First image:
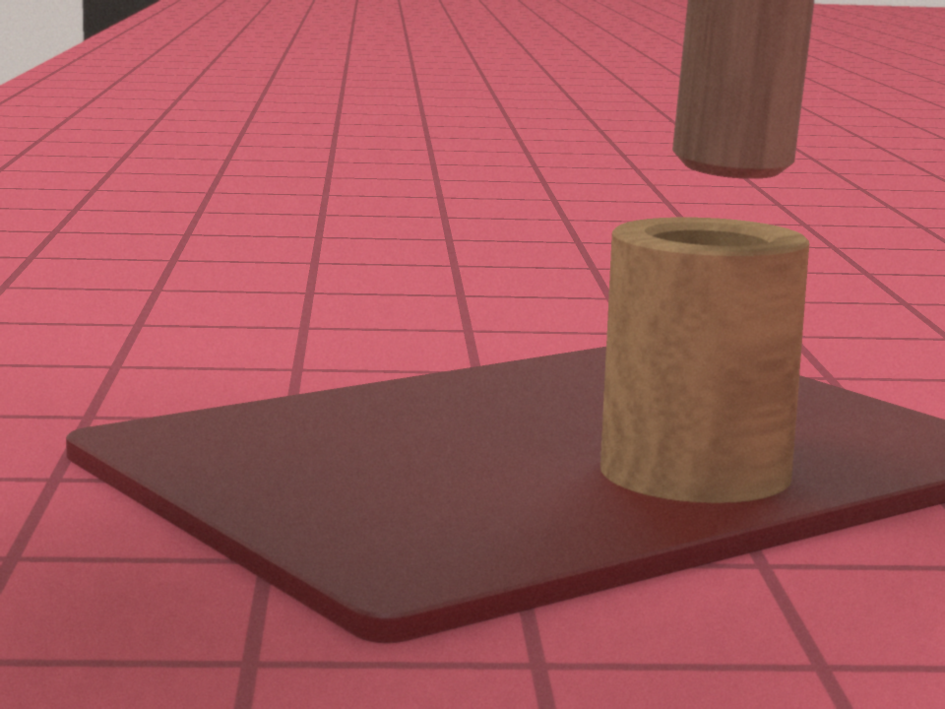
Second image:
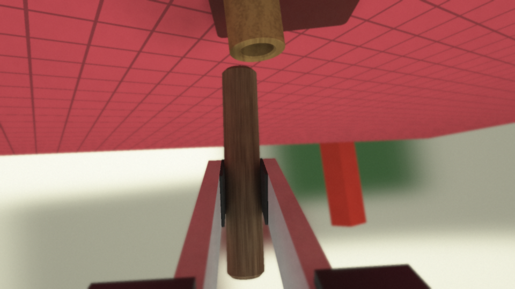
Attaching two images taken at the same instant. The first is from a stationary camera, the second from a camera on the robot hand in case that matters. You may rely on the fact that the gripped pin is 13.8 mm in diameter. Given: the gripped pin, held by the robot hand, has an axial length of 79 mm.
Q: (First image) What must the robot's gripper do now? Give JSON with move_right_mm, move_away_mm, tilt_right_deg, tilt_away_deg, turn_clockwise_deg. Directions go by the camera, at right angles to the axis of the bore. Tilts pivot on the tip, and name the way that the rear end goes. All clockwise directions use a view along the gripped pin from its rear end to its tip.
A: {"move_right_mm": -2.0, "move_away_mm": 10.1, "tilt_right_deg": -3, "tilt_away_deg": 4, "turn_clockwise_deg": 0}
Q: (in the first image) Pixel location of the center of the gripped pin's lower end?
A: x=731, y=167
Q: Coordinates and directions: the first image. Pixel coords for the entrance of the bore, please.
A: x=710, y=233
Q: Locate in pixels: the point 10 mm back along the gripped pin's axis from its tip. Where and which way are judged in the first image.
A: x=741, y=80
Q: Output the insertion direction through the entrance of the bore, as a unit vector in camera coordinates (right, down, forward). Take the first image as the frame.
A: [-0.03, 0.97, 0.24]
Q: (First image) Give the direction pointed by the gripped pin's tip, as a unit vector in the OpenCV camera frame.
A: [-0.07, 0.95, 0.31]
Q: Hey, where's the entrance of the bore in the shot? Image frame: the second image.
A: x=257, y=51
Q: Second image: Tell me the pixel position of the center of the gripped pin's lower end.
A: x=239, y=70
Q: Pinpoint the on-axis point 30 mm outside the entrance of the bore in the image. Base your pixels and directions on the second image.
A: x=266, y=120
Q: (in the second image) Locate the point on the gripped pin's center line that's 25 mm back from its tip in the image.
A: x=241, y=131
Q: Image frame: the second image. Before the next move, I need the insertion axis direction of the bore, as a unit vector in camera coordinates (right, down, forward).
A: [-0.12, -0.99, 0.11]
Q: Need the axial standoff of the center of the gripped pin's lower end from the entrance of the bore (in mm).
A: 9.5
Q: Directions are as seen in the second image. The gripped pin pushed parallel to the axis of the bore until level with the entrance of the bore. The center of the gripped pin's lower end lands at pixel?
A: x=236, y=48
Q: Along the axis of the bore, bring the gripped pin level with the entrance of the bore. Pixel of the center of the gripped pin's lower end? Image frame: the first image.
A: x=726, y=250
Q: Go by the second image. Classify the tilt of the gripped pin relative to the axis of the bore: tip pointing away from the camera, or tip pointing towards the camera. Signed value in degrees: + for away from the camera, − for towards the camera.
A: 1
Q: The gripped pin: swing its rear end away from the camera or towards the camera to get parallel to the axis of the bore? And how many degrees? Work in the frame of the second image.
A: 1° away
